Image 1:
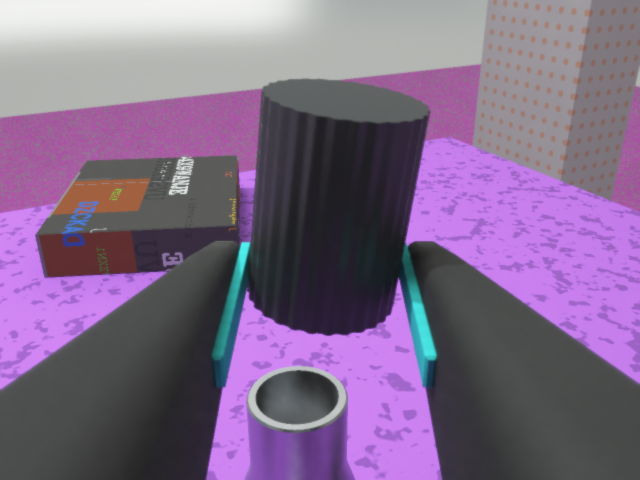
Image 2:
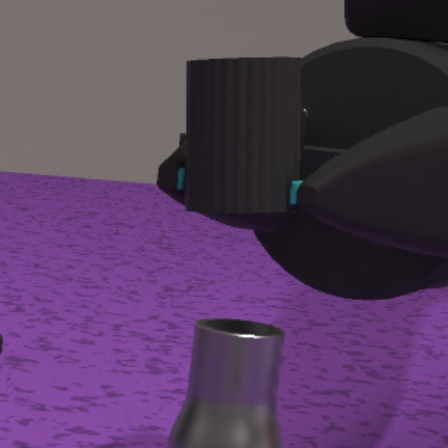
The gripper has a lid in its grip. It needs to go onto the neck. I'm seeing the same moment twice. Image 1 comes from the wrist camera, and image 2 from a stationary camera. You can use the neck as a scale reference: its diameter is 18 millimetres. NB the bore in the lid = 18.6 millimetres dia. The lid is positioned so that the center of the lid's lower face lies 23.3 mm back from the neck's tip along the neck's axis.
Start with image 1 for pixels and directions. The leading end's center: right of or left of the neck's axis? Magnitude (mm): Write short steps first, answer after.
Leading end at (320,293), neck at (297,395)
Gap along the axis ≈ 23.3 mm
Pushed straight on, it lands at (321,411)
Its miss has a component of 23.6 px right
Scale that way ≈ 5.76 px/mm
Offset = 23.6 / 5.76 = 4.1 mm
So: right, 4.1 mm
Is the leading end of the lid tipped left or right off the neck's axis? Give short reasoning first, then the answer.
Leading end at (320,293)
30 mm back along its center line: (345,101)
If it were straight, that would be at (320,99)
The difference has a component of 25.6 px right
At about 7.46 px/mm, that's 25.6 / 7.46 = 3.4 mm
Its top leans asin(3.4 / 30) = 7° that way, so its leading end points left
So: left
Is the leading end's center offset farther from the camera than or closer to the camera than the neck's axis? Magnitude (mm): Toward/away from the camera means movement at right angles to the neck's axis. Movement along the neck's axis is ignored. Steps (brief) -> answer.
Image 1: leading end at (320,293), neck at (297,395)
Image 2: leading end at (241,209), neck at (240,326)
Let g be the gap along the axis, d the offset away from image 1's camera, and s the offset to the right in image 1
s ≈ 4.1 mm
In image 1 it looks 15.2 mm out along the axis: 0.78 g + 0.63 d - 0.01 s = 15.2
In image 2 it looks 23.9 mm out along the axis: 0.98 g - 0.16 d + 0.06 s = 23.9
Solving: g = 23.4 mm, d = -4.7 mm
So: closer, 4.7 mm
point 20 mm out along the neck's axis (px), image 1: (294,297)
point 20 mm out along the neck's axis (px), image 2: (251,229)
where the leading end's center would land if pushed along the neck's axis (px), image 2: (228,320)
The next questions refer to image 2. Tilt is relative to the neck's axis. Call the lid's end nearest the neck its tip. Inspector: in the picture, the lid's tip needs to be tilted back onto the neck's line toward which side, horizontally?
Left
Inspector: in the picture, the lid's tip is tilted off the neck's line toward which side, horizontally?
Right
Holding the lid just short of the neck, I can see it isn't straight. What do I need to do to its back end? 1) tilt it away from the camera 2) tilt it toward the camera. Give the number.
2
